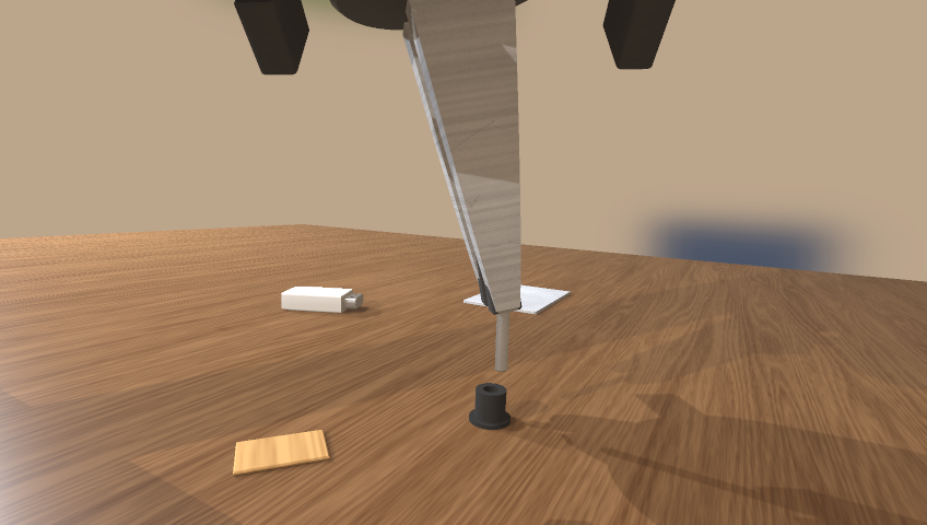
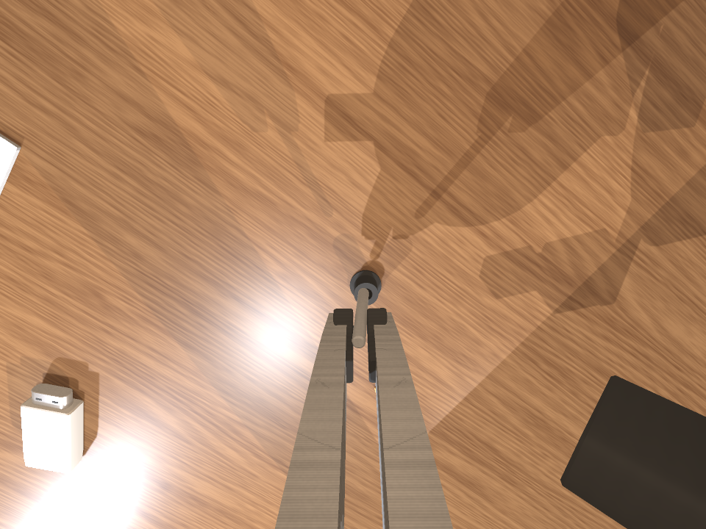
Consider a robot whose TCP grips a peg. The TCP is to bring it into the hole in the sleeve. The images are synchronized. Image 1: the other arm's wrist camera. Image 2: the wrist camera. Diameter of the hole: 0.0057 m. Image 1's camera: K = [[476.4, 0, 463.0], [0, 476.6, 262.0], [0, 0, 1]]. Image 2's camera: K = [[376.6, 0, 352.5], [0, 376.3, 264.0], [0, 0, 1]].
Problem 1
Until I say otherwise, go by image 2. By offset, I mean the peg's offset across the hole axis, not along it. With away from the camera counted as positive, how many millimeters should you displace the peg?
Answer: 3.7 mm

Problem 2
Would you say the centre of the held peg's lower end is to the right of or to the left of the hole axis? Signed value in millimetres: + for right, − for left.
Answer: -1.1

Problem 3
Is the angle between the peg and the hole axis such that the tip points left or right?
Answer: Right

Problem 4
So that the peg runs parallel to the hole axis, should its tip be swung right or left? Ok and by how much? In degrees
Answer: 3 degrees left
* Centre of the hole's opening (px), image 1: [491, 389]
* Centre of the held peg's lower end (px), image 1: [501, 370]
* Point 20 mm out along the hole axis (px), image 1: [493, 335]
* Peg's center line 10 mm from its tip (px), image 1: [502, 343]
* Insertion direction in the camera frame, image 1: [-0.04, 0.99, 0.14]
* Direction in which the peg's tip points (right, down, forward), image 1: [-0.03, 1.00, 0.09]
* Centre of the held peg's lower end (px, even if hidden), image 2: [363, 292]
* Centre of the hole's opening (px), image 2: [366, 294]
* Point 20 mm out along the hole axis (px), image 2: [367, 313]
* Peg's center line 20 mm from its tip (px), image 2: [361, 312]
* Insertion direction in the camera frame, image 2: [0.01, -0.31, 0.95]
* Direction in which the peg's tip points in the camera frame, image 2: [0.06, -0.31, 0.95]
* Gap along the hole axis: 6.4 mm
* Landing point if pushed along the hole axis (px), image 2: [363, 286]
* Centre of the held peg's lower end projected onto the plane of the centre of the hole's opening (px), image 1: [500, 387]
